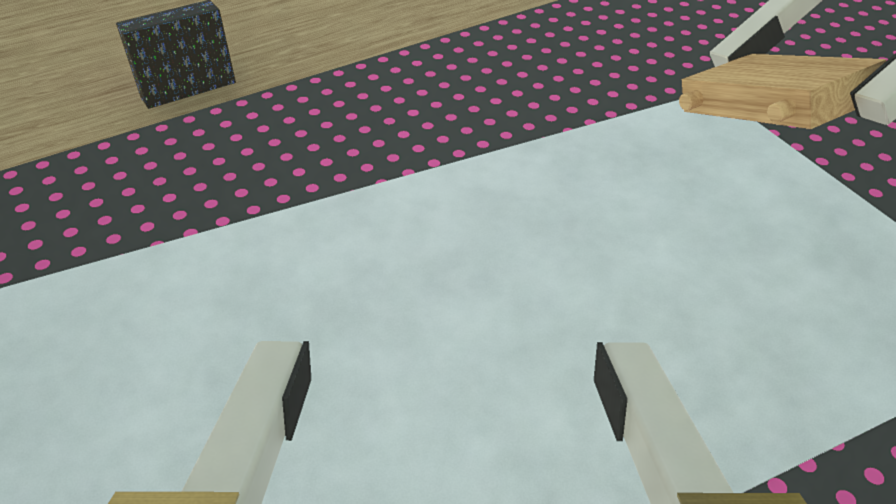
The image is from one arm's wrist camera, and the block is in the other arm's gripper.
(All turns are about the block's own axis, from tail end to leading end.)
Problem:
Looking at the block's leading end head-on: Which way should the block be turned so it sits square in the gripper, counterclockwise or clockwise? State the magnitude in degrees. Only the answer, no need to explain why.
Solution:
Clockwise, 8 degrees

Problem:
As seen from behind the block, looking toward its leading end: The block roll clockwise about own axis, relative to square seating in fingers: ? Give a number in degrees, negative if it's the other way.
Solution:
8

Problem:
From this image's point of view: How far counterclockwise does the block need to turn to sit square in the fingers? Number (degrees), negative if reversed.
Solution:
-8

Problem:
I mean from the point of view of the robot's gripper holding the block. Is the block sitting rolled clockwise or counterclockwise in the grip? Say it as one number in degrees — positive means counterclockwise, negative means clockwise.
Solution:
-8
